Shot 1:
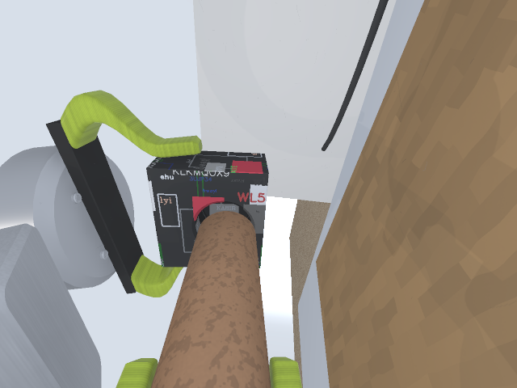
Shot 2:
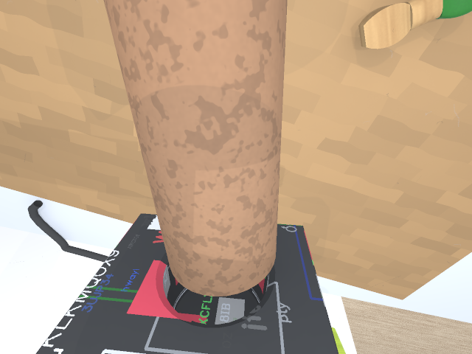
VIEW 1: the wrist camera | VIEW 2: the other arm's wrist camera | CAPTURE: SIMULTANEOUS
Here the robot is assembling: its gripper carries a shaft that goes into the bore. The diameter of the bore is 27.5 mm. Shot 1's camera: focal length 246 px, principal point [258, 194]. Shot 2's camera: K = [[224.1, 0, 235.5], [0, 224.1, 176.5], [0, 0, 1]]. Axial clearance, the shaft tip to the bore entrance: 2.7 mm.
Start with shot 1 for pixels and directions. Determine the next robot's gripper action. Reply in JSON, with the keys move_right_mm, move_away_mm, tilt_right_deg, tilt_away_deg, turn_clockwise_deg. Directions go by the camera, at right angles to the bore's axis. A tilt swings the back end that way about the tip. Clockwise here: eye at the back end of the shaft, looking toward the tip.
{"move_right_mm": -2.0, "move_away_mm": -1.3, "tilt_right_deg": -1, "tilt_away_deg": 5, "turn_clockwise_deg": 0}
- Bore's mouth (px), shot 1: [223, 228]
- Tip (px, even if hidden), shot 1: [227, 234]
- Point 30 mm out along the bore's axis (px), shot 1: [217, 274]
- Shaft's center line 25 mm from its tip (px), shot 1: [223, 269]
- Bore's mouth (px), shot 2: [216, 266]
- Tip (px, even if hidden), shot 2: [223, 254]
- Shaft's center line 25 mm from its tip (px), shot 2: [215, 167]
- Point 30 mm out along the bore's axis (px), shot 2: [215, 161]
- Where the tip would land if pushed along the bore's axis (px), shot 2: [223, 261]
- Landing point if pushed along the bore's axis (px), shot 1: [227, 231]
